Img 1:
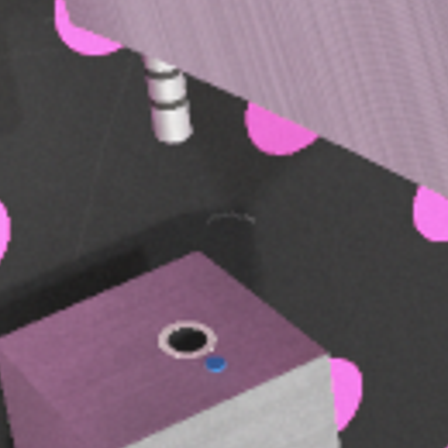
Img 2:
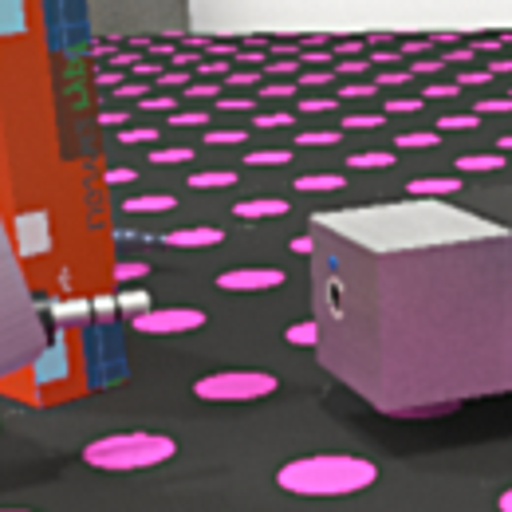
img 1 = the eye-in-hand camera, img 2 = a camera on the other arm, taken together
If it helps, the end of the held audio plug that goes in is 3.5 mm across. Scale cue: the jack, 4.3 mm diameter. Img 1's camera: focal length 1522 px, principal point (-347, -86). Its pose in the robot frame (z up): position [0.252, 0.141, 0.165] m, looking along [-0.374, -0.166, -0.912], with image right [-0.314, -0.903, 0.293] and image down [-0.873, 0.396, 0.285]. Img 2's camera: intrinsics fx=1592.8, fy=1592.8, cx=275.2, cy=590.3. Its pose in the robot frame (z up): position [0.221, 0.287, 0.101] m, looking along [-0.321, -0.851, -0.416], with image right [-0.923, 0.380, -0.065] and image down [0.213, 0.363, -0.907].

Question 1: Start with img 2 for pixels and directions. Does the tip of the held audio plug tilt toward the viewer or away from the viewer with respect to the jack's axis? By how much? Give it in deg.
0.0 degrees
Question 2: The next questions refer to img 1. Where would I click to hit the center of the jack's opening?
(187, 340)
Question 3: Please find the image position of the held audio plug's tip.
(173, 136)
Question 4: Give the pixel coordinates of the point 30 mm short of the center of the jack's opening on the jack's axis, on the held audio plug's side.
(151, 105)
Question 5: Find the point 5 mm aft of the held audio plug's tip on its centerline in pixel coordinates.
(167, 94)
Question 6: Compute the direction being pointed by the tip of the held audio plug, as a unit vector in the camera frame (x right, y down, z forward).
[0.25, 0.90, 0.36]
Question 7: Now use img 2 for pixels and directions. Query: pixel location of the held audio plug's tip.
(148, 303)
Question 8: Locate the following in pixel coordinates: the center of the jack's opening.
(336, 297)
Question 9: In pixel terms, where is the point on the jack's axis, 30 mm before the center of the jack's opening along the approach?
(133, 327)
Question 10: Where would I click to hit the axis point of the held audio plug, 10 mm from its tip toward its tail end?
(77, 313)
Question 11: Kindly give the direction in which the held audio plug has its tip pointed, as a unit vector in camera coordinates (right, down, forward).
[0.95, -0.19, 0.26]
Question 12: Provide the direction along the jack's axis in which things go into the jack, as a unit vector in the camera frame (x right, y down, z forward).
[0.95, -0.19, 0.26]
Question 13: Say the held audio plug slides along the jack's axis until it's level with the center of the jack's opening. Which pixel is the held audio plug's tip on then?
(334, 276)
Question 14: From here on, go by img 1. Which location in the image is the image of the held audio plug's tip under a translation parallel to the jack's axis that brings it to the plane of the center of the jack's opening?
(205, 354)
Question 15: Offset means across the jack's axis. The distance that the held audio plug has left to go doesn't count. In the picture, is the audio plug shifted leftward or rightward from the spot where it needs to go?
It's shifted rightward.
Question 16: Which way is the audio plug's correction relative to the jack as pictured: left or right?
Left
